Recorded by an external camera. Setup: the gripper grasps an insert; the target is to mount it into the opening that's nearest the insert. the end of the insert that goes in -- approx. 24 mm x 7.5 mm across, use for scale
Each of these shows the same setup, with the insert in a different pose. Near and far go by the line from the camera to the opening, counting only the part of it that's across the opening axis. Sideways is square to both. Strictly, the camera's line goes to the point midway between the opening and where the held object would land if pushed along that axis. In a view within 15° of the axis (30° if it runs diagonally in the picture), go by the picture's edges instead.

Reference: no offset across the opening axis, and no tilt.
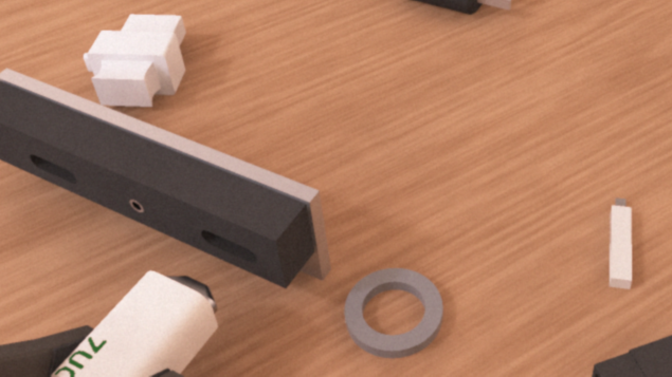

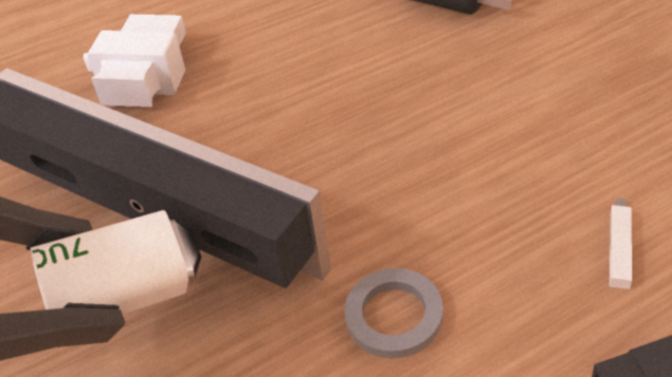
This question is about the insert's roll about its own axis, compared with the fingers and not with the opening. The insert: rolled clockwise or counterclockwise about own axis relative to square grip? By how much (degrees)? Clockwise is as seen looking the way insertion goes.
Clockwise, 10°
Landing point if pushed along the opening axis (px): [208, 231]

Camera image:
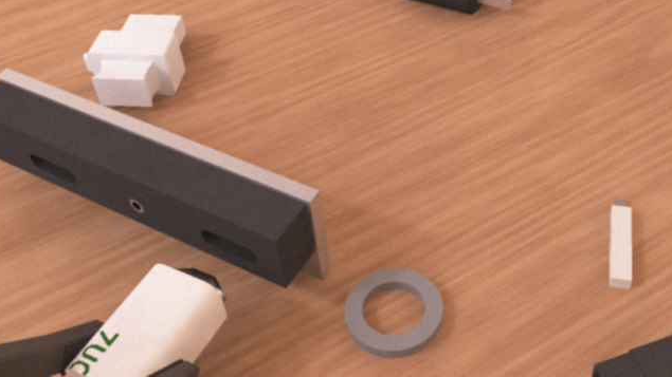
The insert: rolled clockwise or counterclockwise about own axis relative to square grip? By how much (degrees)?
0°
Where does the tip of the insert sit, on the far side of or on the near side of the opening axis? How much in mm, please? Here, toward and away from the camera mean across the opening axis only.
Near side, 0.1 mm
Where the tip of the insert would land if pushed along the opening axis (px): [229, 246]

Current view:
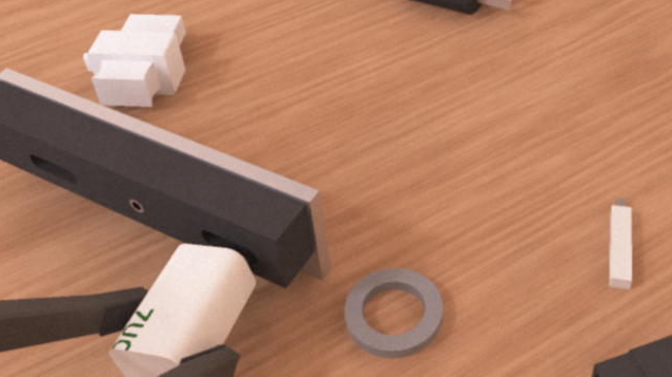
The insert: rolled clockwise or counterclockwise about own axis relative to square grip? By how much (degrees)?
Counterclockwise, 11°
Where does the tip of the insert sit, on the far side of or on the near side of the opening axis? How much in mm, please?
Far side, 0.1 mm
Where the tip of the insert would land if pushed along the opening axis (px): [229, 247]

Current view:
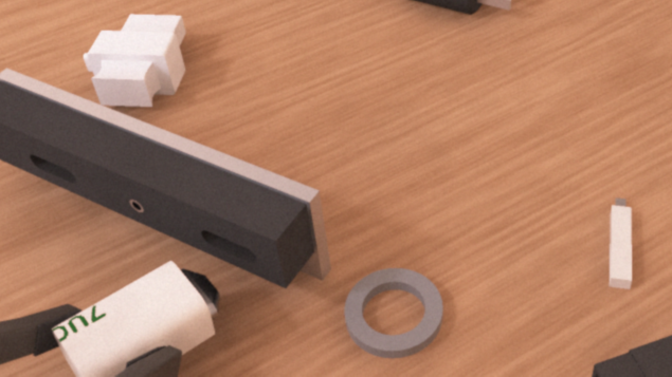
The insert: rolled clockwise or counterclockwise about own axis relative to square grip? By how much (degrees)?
Clockwise, 2°
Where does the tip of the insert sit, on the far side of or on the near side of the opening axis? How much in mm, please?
Far side, 7.3 mm
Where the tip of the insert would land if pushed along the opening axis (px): [232, 261]

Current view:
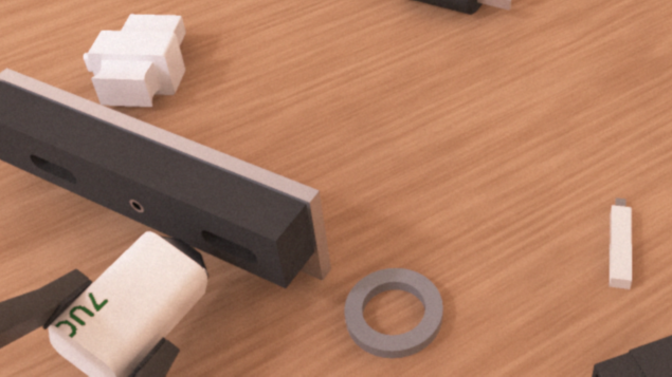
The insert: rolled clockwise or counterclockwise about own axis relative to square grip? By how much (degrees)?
Counterclockwise, 11°
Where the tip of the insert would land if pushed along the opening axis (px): [203, 232]

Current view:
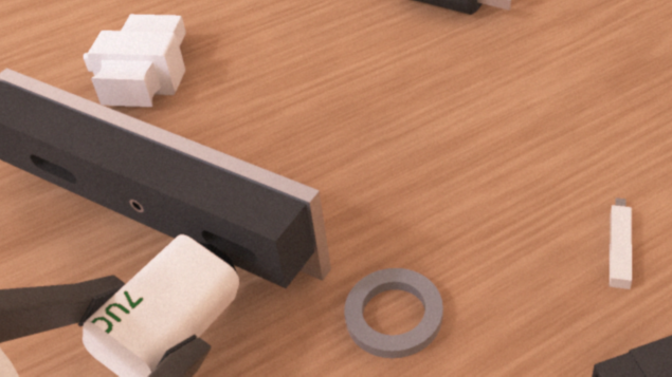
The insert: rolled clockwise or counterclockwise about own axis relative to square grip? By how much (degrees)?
0°
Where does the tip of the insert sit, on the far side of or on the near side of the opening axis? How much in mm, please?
Far side, 2.7 mm
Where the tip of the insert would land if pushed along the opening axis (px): [225, 248]

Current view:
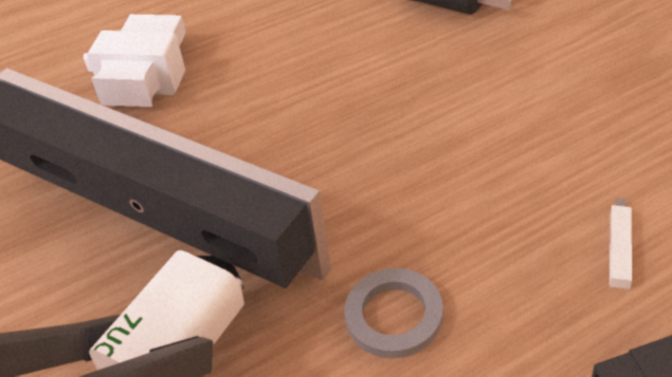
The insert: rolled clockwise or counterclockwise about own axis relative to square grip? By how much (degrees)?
Clockwise, 21°
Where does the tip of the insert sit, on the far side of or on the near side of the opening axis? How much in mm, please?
Far side, 2.9 mm
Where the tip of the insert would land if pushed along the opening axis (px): [231, 253]
